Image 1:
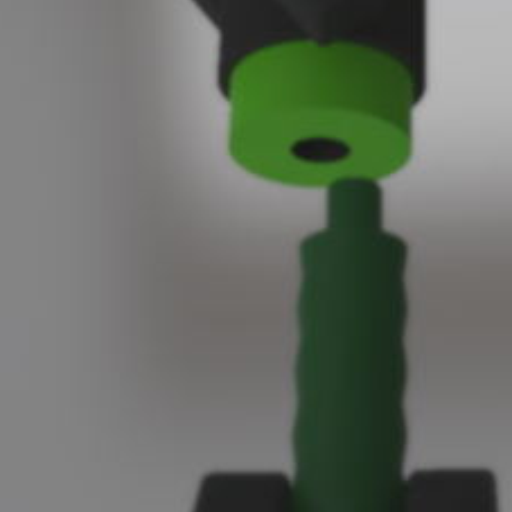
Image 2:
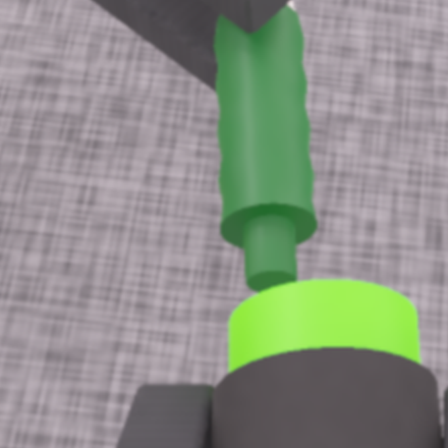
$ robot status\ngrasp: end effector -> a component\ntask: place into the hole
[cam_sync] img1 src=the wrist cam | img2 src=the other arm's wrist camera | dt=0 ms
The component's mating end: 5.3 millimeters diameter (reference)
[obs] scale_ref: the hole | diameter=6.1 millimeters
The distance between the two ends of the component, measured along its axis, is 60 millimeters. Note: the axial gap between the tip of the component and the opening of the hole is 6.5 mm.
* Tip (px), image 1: [354, 188]
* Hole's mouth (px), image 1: [320, 150]
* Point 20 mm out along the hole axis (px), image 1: [315, 344]
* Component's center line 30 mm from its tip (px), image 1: [348, 506]
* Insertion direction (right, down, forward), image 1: [-0.02, -0.88, 0.48]
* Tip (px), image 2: [271, 282]
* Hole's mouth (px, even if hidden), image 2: [323, 323]
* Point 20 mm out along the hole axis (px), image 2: [317, 147]
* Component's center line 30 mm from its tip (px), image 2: [259, 43]
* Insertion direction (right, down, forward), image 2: [0.07, 0.80, -0.60]
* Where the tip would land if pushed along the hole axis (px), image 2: [272, 342]
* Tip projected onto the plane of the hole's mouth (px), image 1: [355, 126]

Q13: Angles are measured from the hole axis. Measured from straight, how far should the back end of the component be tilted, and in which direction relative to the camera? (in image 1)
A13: 2°, away from the camera

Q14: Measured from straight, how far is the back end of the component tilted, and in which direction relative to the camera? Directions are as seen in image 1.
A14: 2°, toward the camera

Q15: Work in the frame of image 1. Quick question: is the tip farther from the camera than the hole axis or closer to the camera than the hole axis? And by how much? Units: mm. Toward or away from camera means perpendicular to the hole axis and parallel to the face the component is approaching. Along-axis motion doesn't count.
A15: Closer, 5 mm

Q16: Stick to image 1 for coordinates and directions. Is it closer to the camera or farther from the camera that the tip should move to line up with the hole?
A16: Farther

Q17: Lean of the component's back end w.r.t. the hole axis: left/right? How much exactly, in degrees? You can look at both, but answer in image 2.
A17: Left, 2 degrees

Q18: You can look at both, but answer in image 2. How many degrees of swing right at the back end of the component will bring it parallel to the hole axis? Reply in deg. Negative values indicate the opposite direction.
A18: +2

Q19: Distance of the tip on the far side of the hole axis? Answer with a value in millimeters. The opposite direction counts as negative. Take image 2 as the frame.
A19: +4

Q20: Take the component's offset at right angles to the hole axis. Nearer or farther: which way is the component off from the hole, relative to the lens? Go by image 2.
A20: Farther
